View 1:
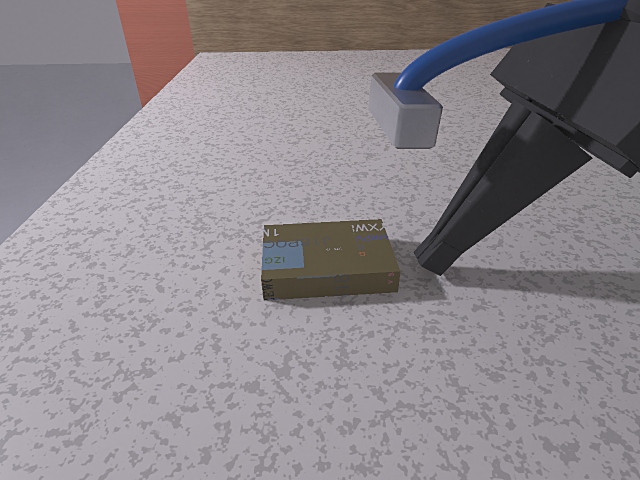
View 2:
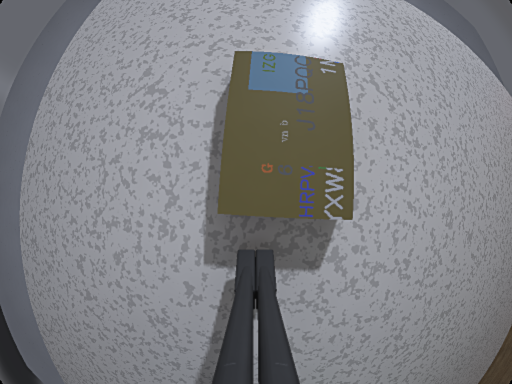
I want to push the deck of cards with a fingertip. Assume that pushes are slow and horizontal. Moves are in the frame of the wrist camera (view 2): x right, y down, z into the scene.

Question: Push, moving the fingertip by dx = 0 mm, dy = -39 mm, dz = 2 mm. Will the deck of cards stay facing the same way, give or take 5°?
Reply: No
